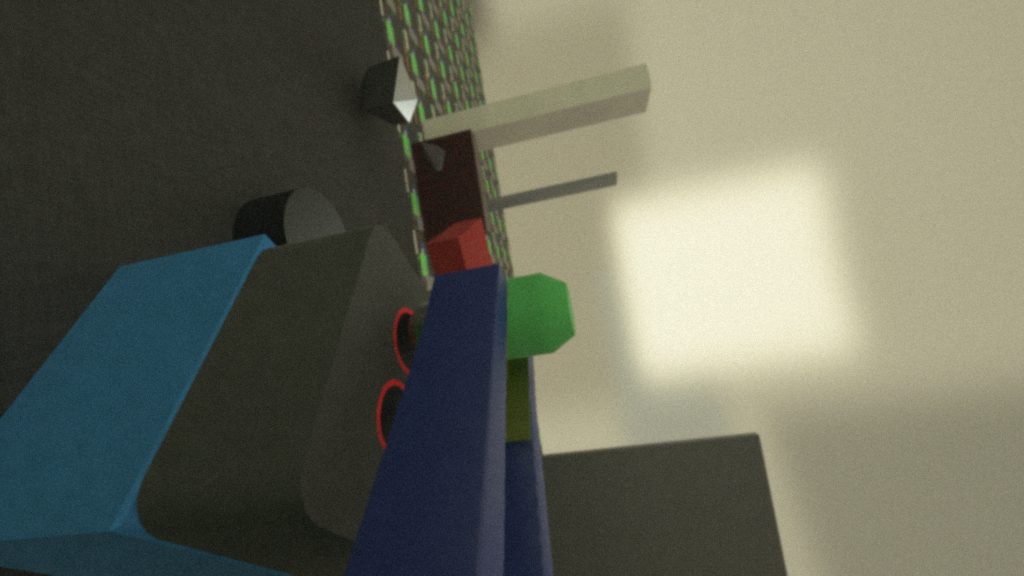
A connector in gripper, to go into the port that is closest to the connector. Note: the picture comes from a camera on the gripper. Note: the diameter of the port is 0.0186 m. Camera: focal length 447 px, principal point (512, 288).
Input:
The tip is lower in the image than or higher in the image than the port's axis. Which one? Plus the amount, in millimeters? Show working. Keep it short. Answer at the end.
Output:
Tip at (417, 333), port at (409, 341)
Gap along the axis ≈ 3.9 mm
Pushed straight in, it lands at (405, 335)
Its miss has a component of 6.2 px toward the top of the picture
Scale that way ≈ 3.19 px/mm
Offset = 6.2 / 3.19 = 1.9 mm
Answer: higher, 1.9 mm
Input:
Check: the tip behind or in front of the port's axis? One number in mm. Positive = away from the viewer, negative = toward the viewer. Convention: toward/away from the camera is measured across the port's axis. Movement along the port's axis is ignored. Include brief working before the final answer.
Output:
Tip at (417, 333), port at (409, 341)
Gap along the axis ≈ 3.9 mm
Pushed straight in, it lands at (405, 335)
Its miss has a component of 3.0 px toward the viewer
Scale that way ≈ 1.36 px/mm
Offset = 3.0 / 1.36 = 2.2 mm
Answer: -2.2
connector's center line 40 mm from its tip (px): (544, 313)
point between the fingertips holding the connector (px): (488, 316)
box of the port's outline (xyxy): [396, 312, 421, 370]
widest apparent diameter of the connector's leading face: 41 px
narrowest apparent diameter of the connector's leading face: 17 px
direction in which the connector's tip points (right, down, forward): [-0.97, 0.17, 0.18]
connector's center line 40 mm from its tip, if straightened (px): (544, 313)
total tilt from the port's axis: 0 degrees
